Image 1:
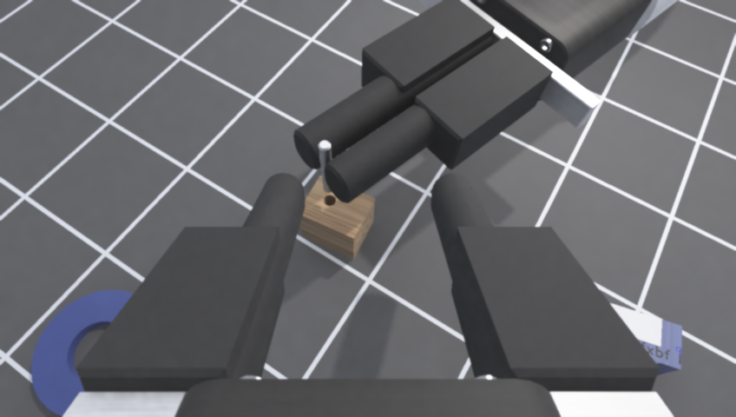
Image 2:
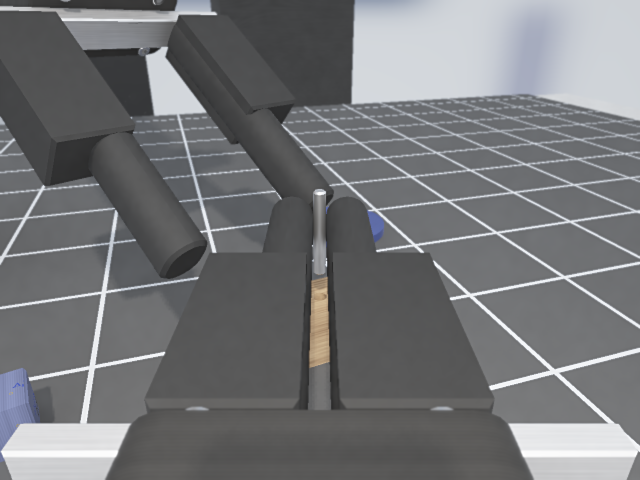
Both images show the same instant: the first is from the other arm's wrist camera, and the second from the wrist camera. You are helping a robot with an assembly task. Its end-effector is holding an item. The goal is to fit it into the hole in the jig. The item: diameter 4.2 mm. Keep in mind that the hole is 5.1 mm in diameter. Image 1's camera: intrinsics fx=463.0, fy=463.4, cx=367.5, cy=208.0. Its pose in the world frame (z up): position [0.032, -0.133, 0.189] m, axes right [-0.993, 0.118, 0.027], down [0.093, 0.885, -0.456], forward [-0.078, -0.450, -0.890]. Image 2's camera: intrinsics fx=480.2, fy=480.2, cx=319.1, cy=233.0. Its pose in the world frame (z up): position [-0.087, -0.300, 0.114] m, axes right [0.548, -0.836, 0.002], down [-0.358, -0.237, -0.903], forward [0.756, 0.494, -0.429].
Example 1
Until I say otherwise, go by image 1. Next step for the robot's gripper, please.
It's lined up and straight, so guide it straight in.
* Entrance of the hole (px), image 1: (329, 200)
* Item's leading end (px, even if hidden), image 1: (328, 188)
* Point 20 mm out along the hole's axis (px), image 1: (327, 174)
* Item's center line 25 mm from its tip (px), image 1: (325, 152)
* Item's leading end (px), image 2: (319, 272)
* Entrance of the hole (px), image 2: (319, 296)
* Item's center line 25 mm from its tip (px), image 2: (319, 204)
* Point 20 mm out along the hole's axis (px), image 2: (319, 245)
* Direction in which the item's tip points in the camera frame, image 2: [0.00, 0.90, 0.43]
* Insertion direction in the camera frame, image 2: [0.00, 0.90, 0.43]
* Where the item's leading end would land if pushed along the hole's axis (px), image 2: (319, 296)
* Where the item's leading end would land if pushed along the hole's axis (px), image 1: (329, 200)
